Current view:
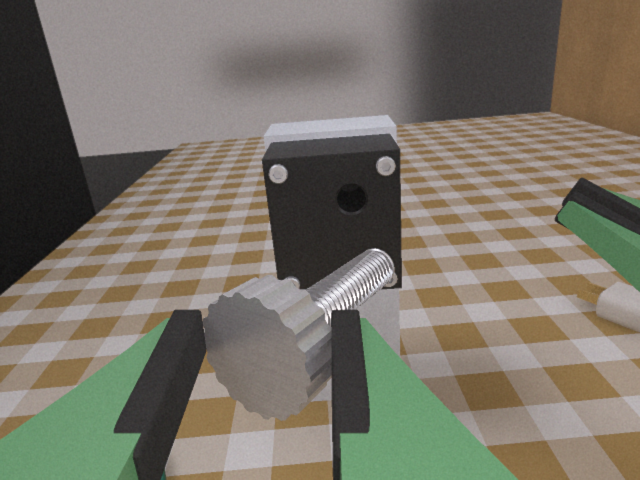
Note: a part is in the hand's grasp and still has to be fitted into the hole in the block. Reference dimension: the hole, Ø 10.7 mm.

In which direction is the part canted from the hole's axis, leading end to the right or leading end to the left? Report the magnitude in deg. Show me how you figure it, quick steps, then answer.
Leading end at (377, 266)
30 mm back along its center line: (310, 315)
If it were straight, that would be at (392, 335)
The difference has a component of 77.7 px to the left
At about 5.07 px/mm, that's 77.7 / 5.07 = 15.3 mm
Its rear end leans asin(15.3 / 30) = 31° that way, so its leading end points to the right
Final answer: 31° right

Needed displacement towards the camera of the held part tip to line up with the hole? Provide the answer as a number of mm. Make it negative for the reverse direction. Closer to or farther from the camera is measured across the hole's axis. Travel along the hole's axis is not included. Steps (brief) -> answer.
Leading end at (377, 266), hole at (351, 199)
Gap along the axis ≈ 60.2 mm
Pushed straight in, it lands at (361, 194)
Its miss has a component of 3.4 px nearer to the camera
Scale that way ≈ 2.57 px/mm
Offset = 3.4 / 2.57 = 1.3 mm
Final answer: -1.3

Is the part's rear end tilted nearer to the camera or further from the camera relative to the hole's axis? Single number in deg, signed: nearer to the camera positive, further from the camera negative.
11

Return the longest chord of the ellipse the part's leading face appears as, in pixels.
38

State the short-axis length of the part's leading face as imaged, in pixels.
31

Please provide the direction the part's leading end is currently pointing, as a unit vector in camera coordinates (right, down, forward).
[0.53, -0.28, 0.80]

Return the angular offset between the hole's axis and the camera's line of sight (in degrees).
18

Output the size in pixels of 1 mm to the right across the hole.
2.7
